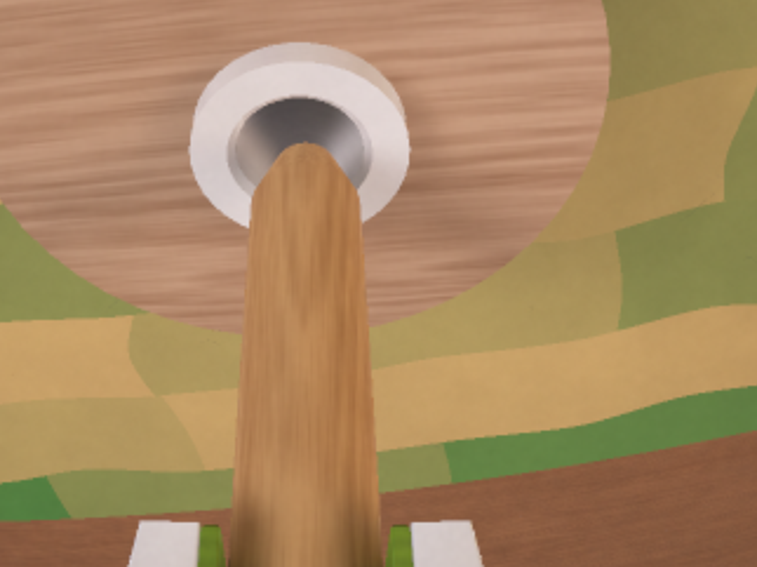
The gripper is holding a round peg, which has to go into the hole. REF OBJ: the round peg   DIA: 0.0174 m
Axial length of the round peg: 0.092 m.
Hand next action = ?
It's lined up and straight, so slide it straight in.
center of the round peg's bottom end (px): (305, 166)
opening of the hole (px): (299, 156)
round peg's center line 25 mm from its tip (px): (305, 271)
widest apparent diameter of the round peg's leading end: 60 px
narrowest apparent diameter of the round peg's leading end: 47 px
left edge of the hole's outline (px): (234, 156)
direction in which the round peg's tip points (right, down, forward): [0.00, -0.63, 0.77]
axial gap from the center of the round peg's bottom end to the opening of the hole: 3.9 mm
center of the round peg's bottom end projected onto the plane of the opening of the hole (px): (305, 152)
